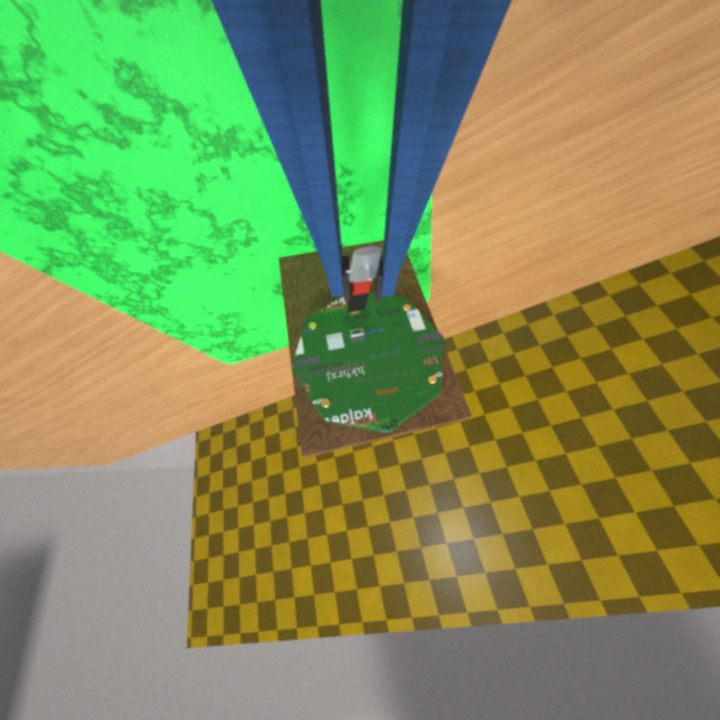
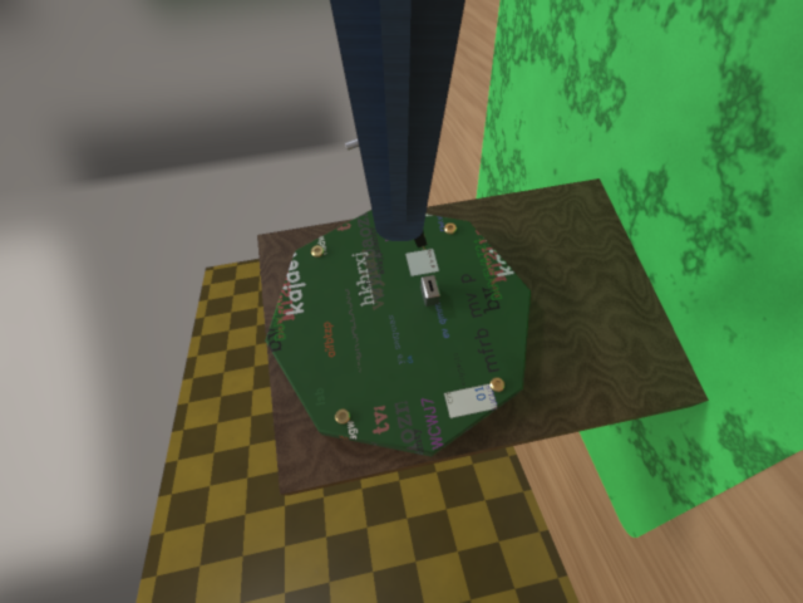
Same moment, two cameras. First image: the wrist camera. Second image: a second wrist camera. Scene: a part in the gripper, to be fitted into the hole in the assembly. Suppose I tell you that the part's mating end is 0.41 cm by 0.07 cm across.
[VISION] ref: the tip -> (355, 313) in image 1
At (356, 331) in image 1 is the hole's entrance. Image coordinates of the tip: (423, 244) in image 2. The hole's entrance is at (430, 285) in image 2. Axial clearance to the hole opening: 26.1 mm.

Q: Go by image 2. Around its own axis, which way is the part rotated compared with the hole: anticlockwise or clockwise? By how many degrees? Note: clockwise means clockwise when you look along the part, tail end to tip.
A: Can't tell exactly from this view: somewhere between 6° clockwise and 22° anticlockwise. A closer look or another angle would help.
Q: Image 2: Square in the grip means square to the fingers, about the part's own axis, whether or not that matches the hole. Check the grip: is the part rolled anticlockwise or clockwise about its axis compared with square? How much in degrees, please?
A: Unclear from this view: somewhere between 3° clockwise and 25° anticlockwise. I'd look again from closer, or from another side.
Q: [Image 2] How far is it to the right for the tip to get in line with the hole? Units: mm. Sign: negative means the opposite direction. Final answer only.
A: +4.0
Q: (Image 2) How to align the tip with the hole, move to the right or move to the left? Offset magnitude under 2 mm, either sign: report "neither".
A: Right
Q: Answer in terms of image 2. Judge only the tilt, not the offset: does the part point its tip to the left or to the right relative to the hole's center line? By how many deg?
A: 12° right
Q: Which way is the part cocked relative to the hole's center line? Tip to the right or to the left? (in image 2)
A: Right
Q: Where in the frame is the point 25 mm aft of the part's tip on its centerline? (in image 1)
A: (359, 292)
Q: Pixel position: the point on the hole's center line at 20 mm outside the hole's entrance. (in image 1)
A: (356, 313)
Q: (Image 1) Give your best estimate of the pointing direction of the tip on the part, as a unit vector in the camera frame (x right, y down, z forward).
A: [-0.10, 0.21, 0.97]
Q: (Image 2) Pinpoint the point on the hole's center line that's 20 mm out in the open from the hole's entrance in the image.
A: (435, 256)
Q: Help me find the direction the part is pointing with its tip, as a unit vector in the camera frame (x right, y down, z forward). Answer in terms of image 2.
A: [0.22, 0.32, 0.92]
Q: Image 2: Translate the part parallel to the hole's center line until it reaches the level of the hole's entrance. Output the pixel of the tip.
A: (419, 284)
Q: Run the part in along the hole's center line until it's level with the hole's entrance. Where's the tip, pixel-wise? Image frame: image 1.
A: (356, 337)
